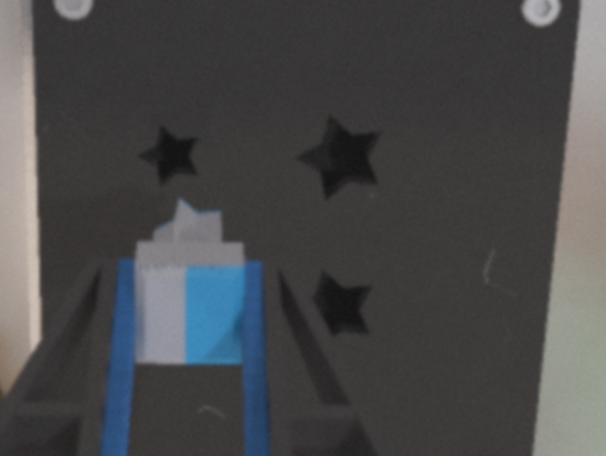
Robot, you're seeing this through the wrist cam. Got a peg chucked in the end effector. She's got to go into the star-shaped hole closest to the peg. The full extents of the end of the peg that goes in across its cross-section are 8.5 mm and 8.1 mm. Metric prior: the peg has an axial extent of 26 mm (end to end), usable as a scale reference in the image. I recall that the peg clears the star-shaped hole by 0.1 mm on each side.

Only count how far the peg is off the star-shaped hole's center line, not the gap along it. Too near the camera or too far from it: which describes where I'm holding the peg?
Too far from it.
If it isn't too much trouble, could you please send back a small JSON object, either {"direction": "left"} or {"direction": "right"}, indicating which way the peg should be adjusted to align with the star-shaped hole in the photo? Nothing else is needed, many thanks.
{"direction": "left"}
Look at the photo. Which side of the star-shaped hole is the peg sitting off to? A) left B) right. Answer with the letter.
B
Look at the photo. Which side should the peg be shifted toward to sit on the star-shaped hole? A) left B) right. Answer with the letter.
A
